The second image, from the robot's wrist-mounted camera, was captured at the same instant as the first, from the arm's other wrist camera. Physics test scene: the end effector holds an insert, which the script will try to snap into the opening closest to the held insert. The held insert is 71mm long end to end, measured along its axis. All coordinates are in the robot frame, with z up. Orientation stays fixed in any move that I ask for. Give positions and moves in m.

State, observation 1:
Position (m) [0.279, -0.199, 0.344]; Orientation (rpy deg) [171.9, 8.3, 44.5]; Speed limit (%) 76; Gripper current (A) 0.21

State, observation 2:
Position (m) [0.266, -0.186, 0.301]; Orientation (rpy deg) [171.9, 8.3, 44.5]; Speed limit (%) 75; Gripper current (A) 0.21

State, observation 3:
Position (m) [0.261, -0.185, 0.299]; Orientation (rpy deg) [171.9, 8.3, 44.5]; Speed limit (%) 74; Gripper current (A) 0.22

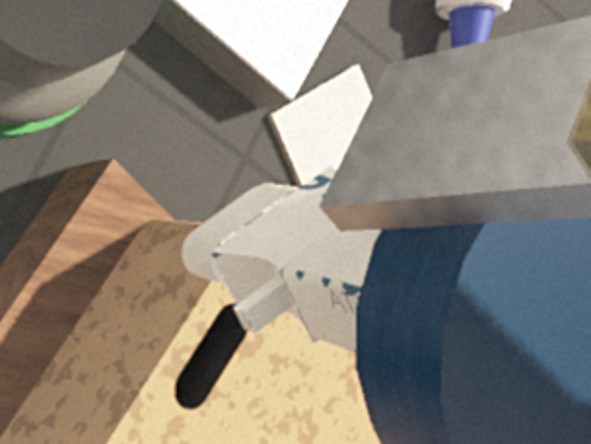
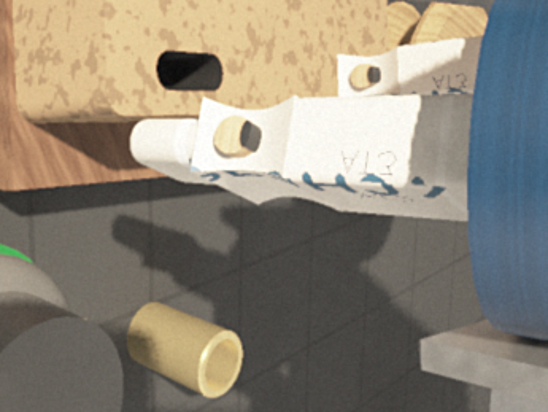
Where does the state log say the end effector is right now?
[0.261, -0.185, 0.299]
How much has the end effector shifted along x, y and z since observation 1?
[-0.018, 0.014, -0.045]
